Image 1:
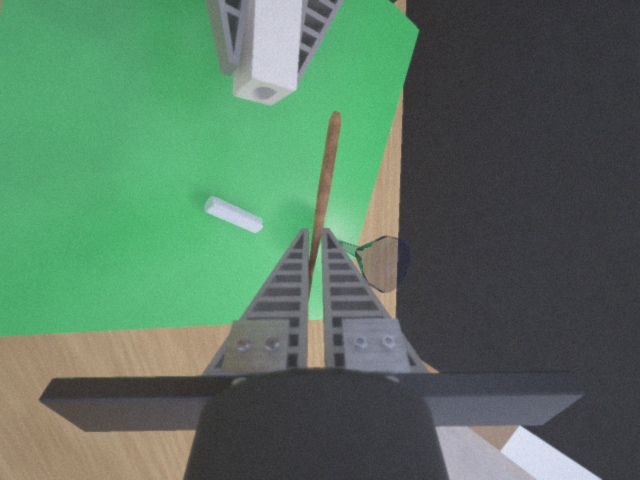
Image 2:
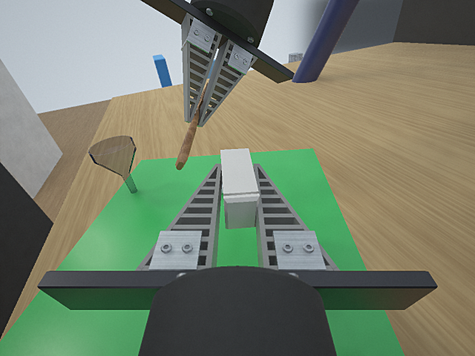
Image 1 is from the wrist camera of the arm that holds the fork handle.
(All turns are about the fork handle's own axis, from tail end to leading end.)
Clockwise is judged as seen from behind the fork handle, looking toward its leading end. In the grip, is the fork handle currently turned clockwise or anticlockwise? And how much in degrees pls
1 deg clockwise
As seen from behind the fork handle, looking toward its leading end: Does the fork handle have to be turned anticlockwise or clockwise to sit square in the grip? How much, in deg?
1 deg anticlockwise
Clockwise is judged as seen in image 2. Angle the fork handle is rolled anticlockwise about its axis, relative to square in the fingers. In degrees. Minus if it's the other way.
1
